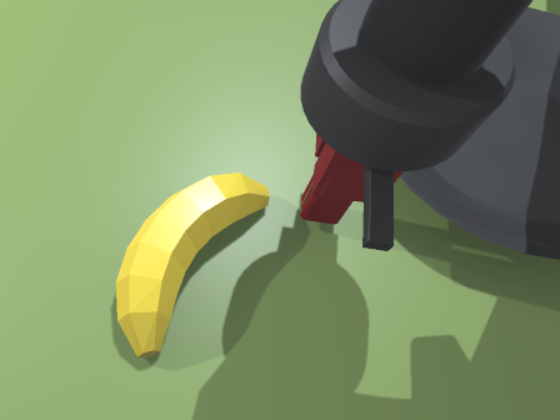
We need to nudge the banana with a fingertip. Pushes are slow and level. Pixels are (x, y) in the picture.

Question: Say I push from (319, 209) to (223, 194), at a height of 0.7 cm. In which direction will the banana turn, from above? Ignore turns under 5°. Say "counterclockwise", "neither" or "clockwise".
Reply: counterclockwise

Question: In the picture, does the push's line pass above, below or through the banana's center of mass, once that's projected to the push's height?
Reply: Above it

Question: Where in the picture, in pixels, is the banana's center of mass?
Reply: (180, 242)

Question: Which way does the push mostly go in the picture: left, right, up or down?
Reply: left
